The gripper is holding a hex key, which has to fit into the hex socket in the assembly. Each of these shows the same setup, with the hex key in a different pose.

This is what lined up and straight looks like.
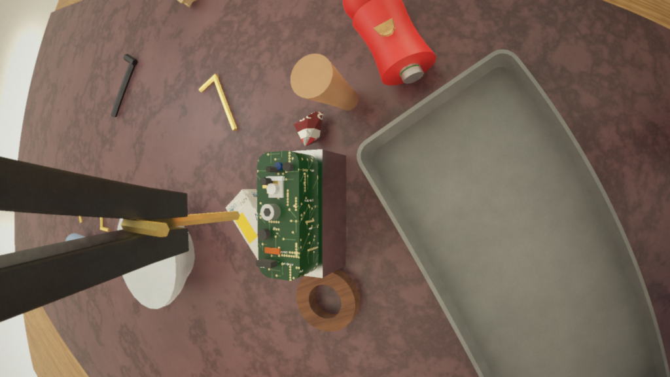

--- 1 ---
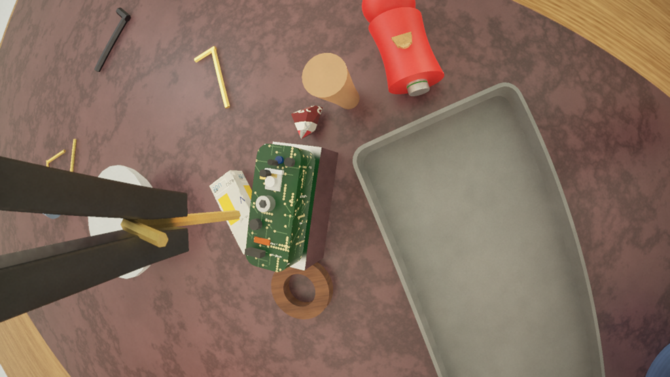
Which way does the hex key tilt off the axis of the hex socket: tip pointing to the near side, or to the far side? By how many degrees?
Near side, 8 degrees
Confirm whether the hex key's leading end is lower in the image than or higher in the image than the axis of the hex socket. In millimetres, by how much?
Lower, 3.5 mm
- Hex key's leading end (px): [237, 214]
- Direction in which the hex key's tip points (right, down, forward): [0.42, -0.01, 0.91]

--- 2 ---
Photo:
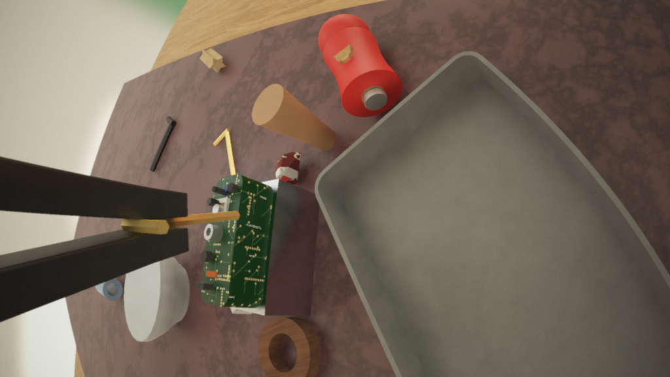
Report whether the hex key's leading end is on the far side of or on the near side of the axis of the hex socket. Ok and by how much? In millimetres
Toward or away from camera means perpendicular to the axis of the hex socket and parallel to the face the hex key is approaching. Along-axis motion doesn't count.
Near side, 24.4 mm
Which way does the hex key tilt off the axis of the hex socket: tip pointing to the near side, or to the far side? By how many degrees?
Far side, 16 degrees
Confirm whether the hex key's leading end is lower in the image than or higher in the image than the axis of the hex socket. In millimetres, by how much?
Higher, 11.6 mm
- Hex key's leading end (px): [236, 215]
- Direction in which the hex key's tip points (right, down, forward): [0.40, 0.00, 0.91]

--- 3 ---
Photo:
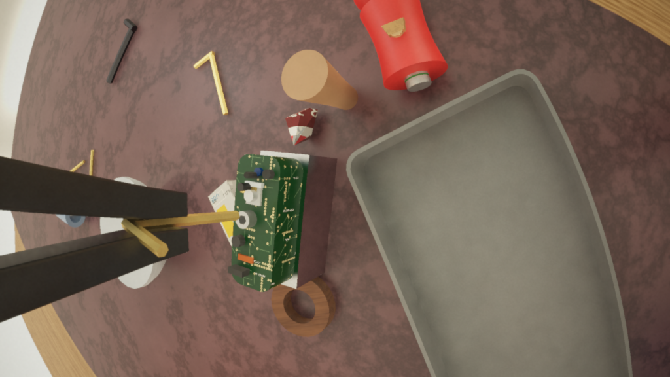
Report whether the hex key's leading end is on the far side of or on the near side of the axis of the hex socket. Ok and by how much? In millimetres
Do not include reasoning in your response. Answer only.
Near side, 4.7 mm
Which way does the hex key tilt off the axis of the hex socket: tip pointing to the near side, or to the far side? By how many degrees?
Far side, 1 degree
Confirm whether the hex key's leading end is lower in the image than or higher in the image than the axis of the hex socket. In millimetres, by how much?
Higher, 2.7 mm
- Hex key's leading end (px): [236, 215]
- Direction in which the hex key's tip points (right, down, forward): [0.40, 0.00, 0.91]

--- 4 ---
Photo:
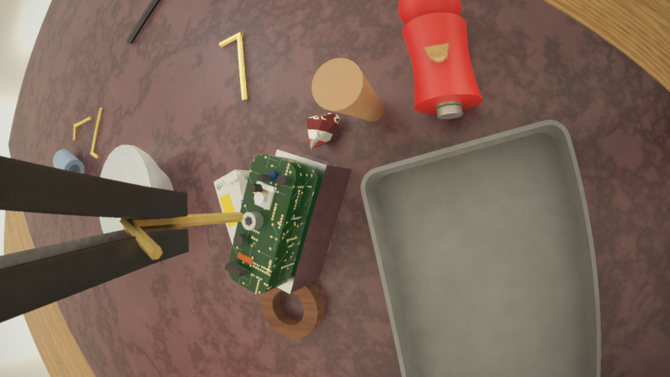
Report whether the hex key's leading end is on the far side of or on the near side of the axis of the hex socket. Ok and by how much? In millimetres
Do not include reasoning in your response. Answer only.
Near side, 1.8 mm
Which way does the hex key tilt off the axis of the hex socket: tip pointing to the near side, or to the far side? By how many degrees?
Near side, 3 degrees
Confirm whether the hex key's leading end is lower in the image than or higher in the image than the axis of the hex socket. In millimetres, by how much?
Higher, 2.5 mm
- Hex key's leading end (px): [240, 216]
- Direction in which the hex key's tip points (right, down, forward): [0.46, 0.01, 0.89]

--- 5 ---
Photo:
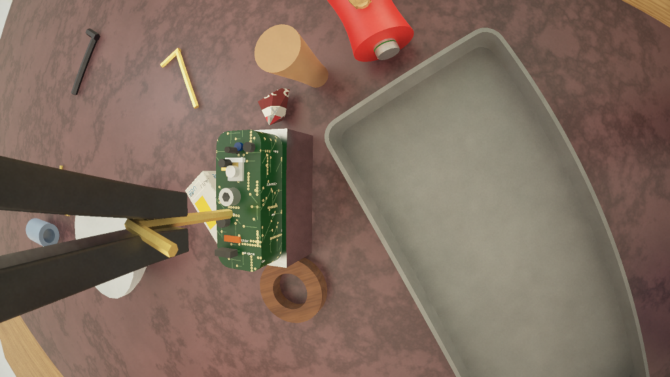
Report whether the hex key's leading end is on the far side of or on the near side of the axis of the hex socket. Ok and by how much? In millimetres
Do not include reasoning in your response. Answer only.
Near side, 2.2 mm
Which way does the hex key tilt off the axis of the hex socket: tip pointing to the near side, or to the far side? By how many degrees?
Far side, 1 degree
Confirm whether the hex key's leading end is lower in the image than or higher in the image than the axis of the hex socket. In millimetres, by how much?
Lower, 8.1 mm
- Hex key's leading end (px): [229, 213]
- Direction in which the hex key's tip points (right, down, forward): [0.30, -0.01, 0.95]

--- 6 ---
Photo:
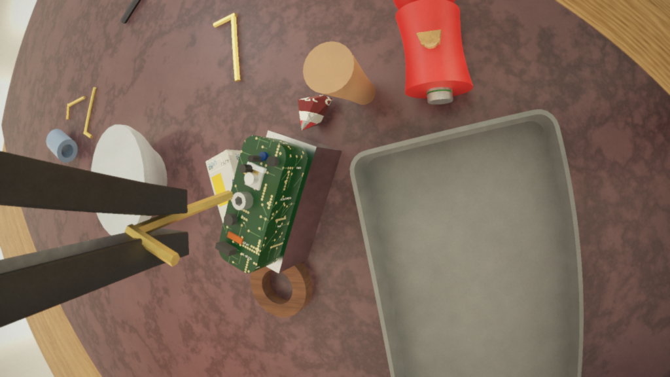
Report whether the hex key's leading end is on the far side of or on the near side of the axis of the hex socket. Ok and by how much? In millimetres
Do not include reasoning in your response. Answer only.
Near side, 1.9 mm
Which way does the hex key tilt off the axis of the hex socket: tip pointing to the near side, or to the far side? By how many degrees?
Far side, 3 degrees
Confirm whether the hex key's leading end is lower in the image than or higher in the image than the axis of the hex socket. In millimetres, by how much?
Higher, 3.5 mm
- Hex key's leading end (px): [229, 194]
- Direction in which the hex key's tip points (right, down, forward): [0.31, -0.20, 0.93]
